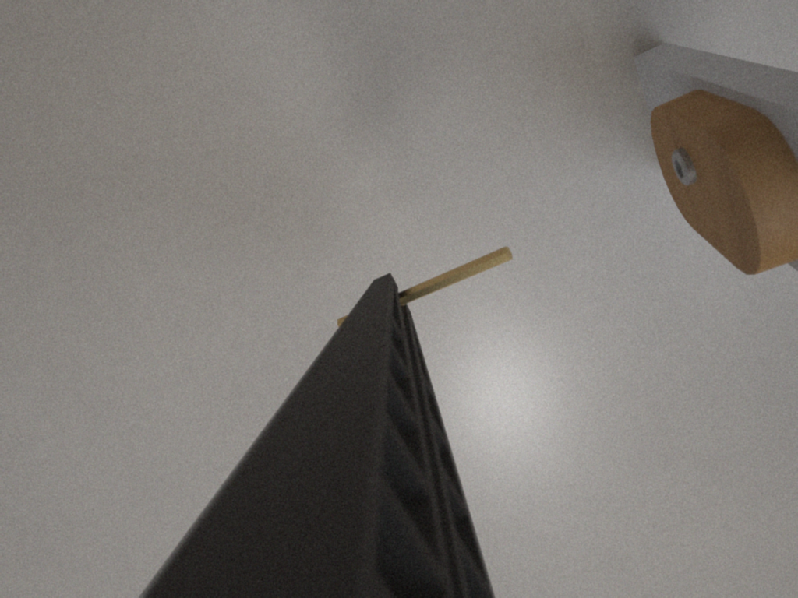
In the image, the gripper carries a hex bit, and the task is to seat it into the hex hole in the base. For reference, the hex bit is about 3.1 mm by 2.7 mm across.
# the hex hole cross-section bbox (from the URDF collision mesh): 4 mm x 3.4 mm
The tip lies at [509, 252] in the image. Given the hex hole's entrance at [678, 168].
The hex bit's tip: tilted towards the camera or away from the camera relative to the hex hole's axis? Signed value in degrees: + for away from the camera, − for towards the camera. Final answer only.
-17
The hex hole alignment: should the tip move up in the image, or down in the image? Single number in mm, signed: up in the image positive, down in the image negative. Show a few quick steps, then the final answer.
Tip at [509, 252], hex hole at [678, 168]
Gap along the axis ≈ 33.2 mm
Pushed straight in, it lands at [684, 182]
Its miss has a component of 14.8 px down in the image
Scale that way ≈ 5.56 px/mm
Offset = 14.8 / 5.56 = 2.7 mm
So: +2.7
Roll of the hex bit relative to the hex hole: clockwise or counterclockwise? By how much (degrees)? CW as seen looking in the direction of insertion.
Unclear from this view: probably between 22 degrees clockwise and 7 degrees counterclockwise. A closer look or another angle would help.
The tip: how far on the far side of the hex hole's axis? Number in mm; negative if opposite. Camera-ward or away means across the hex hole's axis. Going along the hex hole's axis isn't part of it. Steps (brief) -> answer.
Tip at [509, 252], hex hole at [678, 168]
Gap along the axis ≈ 33.2 mm
Pushed straight in, it lands at [684, 182]
Its miss has a component of 0.0 px away from the camera
Scale that way ≈ 1.51 px/mm
Offset = 0.0 / 1.51 = 0.0 mm
So: 0.0
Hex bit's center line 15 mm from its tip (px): [444, 280]
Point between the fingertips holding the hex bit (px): [392, 295]
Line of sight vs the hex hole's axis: 76 degrees
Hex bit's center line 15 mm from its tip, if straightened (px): [437, 281]
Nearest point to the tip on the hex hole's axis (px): [504, 239]
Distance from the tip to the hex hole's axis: 2.7 mm
